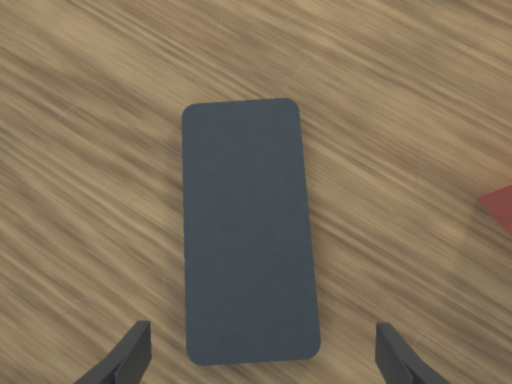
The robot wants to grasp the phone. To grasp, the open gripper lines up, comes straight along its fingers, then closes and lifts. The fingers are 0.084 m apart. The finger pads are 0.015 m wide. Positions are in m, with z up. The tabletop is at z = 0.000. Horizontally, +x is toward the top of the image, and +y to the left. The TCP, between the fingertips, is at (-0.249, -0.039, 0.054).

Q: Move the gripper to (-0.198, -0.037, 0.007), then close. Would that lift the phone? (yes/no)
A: yes

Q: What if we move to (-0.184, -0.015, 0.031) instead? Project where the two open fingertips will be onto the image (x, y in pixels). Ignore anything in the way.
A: (123, 187) and (300, 187)

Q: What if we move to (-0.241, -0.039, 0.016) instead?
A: (175, 307) and (350, 309)
